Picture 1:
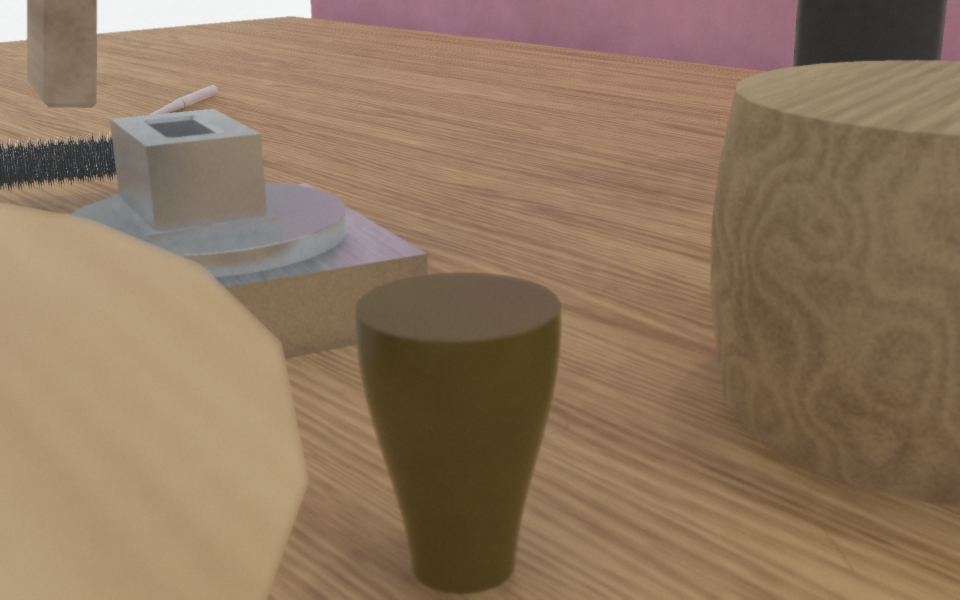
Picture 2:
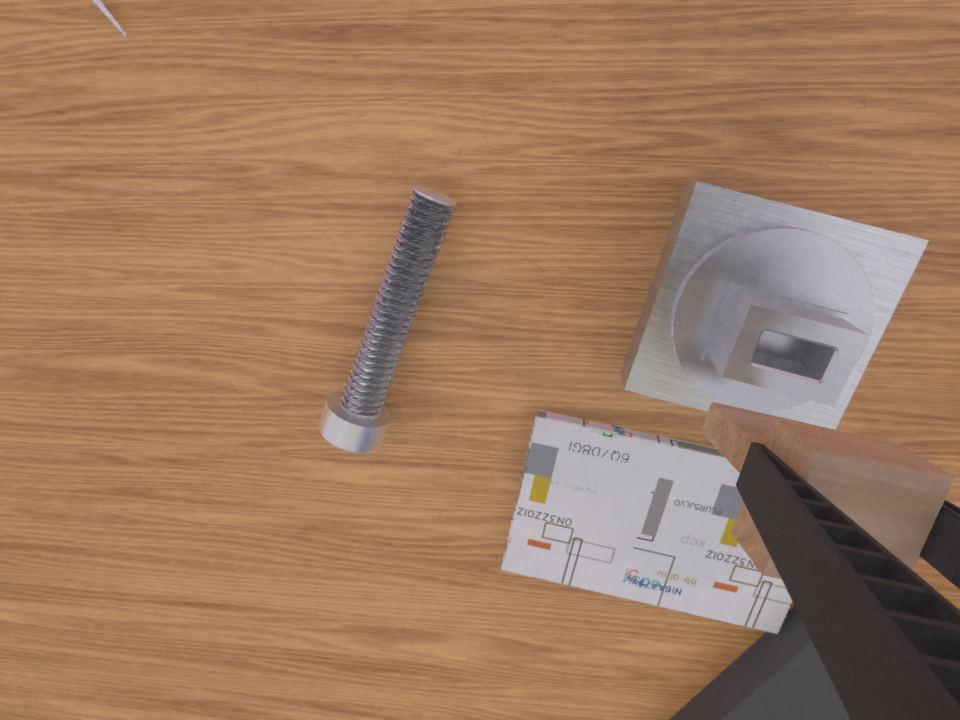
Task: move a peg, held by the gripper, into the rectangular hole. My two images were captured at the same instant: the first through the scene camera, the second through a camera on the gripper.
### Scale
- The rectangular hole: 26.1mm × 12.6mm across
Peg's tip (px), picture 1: [60, 96]
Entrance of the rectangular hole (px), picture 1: [182, 126]
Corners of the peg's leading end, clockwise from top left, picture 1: [31, 85], [72, 86], [91, 108], [48, 107]
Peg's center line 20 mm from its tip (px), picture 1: [61, 16]
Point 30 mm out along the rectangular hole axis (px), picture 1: [170, 6]
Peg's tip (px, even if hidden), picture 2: [739, 424]
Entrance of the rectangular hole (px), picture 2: [793, 356]
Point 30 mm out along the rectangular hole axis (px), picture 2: [826, 387]
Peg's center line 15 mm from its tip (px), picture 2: [756, 439]
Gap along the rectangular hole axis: 8.5 mm
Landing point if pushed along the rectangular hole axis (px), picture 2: [733, 414]
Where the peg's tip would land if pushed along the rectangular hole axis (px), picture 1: [65, 129]

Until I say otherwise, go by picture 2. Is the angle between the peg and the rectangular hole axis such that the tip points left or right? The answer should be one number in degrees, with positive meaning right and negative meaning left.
-7

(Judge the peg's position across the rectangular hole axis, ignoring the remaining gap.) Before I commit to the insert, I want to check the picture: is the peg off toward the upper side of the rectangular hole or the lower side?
It's off toward the lower side in the picture.

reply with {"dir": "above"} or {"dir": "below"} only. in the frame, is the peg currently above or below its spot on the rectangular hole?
{"dir": "below"}

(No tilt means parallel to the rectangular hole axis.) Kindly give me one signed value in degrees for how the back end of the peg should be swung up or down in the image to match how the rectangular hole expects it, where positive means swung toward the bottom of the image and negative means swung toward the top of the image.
+5°
